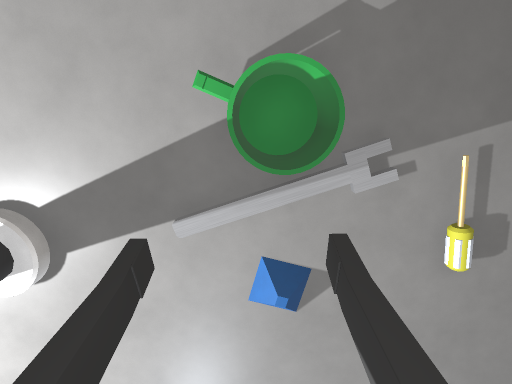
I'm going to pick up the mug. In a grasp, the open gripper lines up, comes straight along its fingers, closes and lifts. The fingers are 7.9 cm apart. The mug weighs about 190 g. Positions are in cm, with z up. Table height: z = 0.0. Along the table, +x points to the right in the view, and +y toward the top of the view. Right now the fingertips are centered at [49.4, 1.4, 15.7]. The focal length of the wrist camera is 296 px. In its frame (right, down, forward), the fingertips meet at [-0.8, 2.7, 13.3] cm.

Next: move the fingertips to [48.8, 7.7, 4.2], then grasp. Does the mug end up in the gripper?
Yes.

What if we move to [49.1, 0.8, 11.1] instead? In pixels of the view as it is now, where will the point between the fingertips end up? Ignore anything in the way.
[239, 226]

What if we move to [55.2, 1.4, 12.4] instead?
[347, 225]

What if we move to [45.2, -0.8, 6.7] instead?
[192, 224]

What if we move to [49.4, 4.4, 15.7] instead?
[237, 184]
